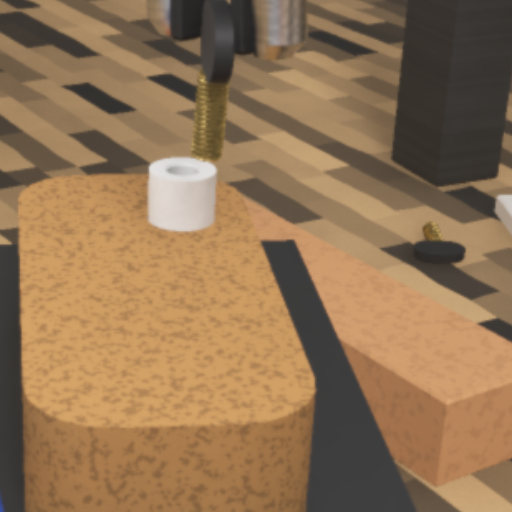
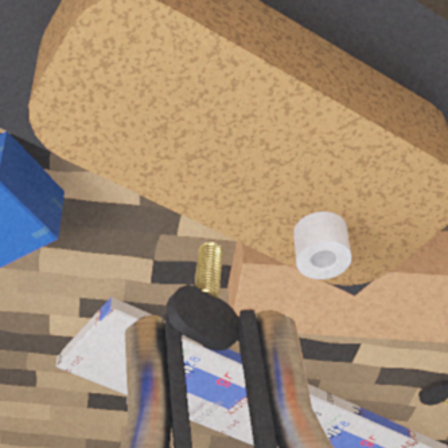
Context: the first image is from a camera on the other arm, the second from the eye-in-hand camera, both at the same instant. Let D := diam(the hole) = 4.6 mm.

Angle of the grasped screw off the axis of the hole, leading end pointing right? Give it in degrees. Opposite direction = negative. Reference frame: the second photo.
5

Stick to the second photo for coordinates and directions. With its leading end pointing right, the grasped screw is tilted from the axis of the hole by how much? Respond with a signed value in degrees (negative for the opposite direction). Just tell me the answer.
5

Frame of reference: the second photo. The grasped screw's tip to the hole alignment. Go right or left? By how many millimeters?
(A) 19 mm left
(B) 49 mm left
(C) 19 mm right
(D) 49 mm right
C

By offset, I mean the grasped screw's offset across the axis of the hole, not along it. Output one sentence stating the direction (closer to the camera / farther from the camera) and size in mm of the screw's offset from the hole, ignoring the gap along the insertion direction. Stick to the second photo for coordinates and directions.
The screw is 16 mm closer to the camera.

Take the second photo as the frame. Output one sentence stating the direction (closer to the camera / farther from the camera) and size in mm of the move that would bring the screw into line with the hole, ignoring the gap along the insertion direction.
Move it 16 mm farther from the camera.
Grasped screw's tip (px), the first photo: (206, 155)
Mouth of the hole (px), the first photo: (182, 169)
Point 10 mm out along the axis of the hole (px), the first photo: (184, 101)
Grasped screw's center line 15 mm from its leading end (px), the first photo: (217, 39)
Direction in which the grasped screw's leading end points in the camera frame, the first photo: [-0.07, 0.86, 0.51]
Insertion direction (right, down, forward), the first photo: [-0.02, 0.89, 0.46]
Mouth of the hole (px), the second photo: (323, 260)
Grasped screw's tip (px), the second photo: (210, 250)
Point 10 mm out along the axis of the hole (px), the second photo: (328, 301)
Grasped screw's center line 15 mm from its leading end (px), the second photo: (203, 319)
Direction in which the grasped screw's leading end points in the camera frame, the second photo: [0.14, -0.79, 0.60]
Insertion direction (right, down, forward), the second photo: [0.06, -0.79, 0.61]
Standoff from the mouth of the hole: 11 mm
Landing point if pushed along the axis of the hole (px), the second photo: (210, 204)
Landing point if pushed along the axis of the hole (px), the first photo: (203, 237)

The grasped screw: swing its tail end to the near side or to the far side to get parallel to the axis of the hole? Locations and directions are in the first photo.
Far side

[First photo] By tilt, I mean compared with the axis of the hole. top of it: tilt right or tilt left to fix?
left

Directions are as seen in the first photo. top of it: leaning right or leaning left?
right
